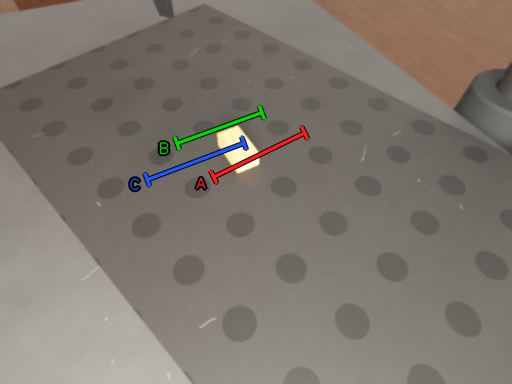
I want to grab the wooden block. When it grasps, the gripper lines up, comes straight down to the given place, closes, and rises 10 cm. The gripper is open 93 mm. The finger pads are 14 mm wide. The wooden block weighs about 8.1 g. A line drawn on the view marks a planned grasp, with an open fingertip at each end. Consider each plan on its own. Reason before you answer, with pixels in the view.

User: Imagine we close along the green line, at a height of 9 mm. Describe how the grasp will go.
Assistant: Open fingertips: (177, 143) and (261, 112)
Way in: clear.
Between the pads: nothing. They close 6 mm to the side of it.
Answer: The fingers miss it, and close on air.

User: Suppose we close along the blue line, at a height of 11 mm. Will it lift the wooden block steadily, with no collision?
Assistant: Open fingertips: (147, 179) and (243, 143)
Way in: a finger hits the wooden block at (251, 143).
Answer: No
